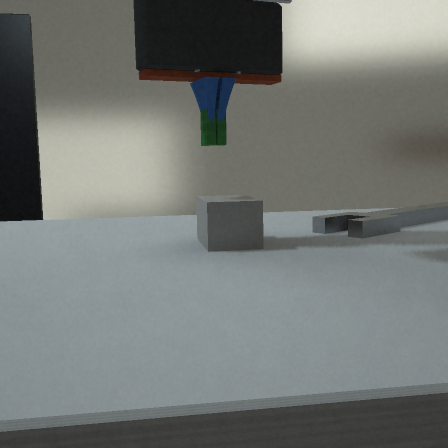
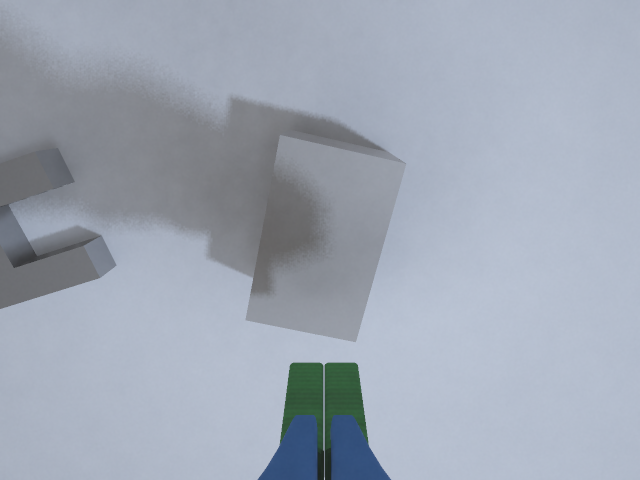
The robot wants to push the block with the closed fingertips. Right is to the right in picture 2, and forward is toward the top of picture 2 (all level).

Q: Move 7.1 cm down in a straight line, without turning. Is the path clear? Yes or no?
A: No
